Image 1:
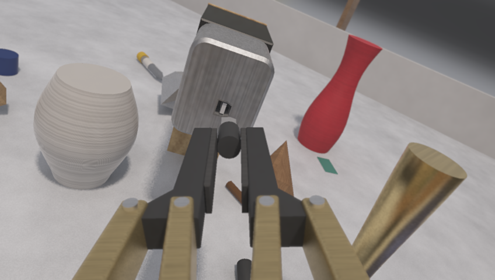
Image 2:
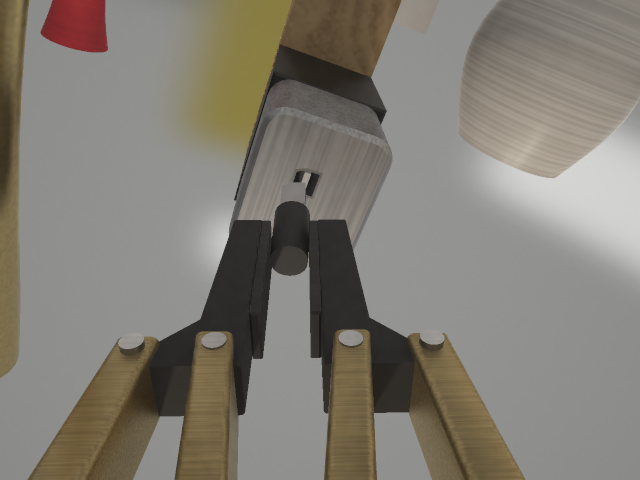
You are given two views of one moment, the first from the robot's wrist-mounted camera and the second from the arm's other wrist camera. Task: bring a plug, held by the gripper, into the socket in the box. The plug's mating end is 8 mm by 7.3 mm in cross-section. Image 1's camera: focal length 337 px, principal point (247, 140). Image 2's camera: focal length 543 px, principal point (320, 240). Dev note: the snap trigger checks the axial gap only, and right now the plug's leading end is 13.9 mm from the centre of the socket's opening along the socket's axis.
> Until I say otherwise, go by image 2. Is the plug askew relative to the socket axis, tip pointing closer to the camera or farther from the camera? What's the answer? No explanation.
closer
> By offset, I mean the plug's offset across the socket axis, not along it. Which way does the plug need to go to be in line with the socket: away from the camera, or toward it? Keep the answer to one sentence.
It needs to go away from the camera.
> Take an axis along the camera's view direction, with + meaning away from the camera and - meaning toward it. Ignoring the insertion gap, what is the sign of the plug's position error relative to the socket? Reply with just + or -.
-
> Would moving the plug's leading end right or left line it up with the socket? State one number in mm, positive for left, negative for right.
-3.5
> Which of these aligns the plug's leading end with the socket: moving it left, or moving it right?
right
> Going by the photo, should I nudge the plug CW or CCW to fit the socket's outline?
Nudge it 19° CW.
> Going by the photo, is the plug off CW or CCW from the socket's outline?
It's off 19° CCW.
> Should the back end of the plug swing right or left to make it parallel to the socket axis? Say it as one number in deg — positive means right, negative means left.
1
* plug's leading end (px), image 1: (228, 124)
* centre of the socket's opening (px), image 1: (223, 109)
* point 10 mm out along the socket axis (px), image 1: (222, 116)
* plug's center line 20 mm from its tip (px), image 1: (229, 137)
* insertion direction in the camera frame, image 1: [-0.03, -0.49, 0.87]
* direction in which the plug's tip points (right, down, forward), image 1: [-0.05, -0.34, 0.94]
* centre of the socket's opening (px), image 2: (305, 182)
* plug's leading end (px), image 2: (294, 192)
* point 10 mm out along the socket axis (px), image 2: (305, 194)
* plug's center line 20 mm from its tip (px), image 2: (291, 231)
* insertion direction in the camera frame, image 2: [-0.03, -0.49, 0.87]
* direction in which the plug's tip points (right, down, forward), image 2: [0.00, -0.62, 0.78]
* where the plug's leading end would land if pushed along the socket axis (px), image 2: (294, 175)
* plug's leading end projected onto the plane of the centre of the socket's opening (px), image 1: (229, 113)
